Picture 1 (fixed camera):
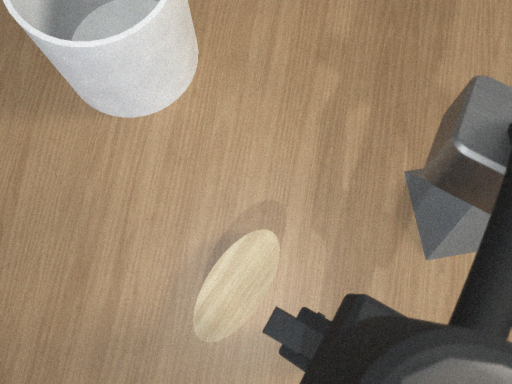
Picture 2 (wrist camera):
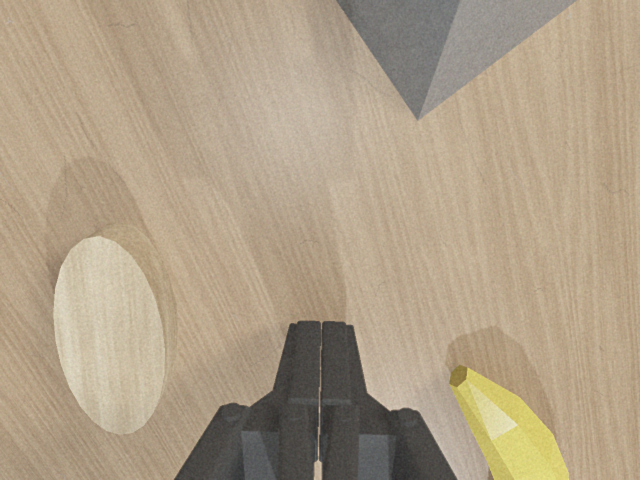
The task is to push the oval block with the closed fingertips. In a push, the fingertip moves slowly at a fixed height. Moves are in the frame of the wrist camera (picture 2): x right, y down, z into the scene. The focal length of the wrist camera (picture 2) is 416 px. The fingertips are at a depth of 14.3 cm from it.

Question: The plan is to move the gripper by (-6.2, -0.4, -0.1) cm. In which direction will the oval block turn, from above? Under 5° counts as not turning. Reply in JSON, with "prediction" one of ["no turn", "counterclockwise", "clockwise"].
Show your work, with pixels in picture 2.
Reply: The push goes from (320, 348) to (138, 335).
In picture 2, it goes mostly left.
The center of mass is at (119, 333).
The push's line passes through the center of mass.
Pushing left, through the center of mass, slides it with almost no turn.
Answer: {"prediction": "no turn"}
